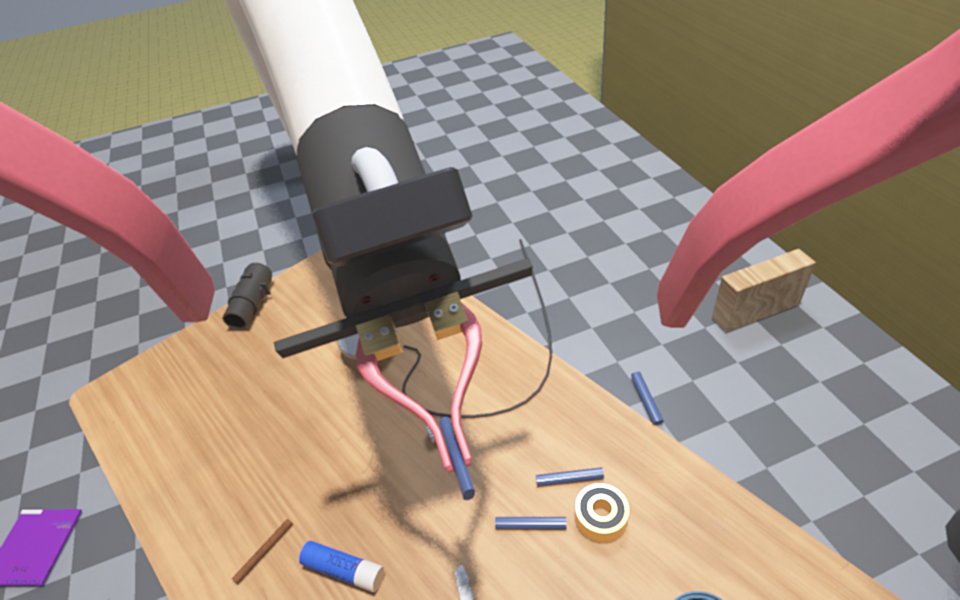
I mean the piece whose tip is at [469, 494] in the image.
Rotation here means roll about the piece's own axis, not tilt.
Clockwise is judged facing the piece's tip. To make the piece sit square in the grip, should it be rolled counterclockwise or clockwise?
counterclockwise
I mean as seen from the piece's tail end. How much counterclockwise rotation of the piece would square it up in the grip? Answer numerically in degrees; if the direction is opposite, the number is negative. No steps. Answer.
-19
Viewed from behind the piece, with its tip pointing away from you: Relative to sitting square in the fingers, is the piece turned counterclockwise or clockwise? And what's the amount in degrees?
19 deg counterclockwise
